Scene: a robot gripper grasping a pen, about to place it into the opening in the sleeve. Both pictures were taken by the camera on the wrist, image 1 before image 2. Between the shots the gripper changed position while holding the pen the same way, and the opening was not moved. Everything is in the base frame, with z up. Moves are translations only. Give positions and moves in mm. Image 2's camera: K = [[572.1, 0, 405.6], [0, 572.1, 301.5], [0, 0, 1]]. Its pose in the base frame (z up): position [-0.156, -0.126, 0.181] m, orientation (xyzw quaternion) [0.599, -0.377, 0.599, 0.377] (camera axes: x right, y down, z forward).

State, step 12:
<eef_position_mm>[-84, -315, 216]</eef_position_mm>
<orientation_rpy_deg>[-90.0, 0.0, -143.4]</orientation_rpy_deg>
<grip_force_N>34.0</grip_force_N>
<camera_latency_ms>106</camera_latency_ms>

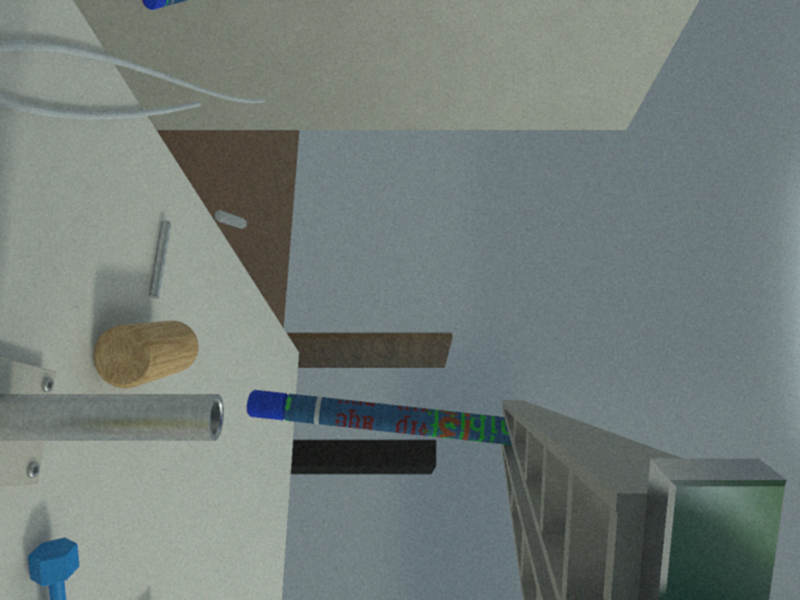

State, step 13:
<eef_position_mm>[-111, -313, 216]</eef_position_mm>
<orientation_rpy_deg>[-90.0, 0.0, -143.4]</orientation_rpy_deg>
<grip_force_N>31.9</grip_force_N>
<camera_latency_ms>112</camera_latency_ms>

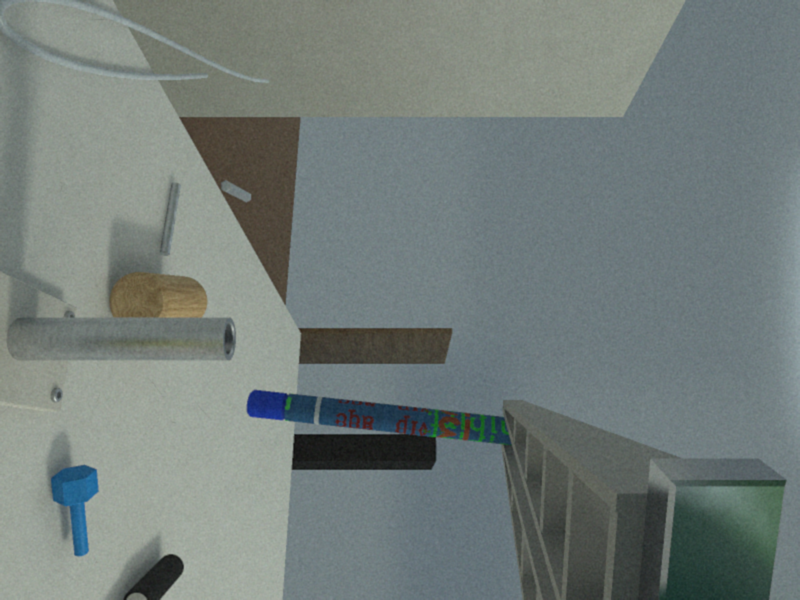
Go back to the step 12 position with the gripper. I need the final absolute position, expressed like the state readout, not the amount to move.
[-84, -315, 216]
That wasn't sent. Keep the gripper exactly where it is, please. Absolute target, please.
[-111, -313, 216]
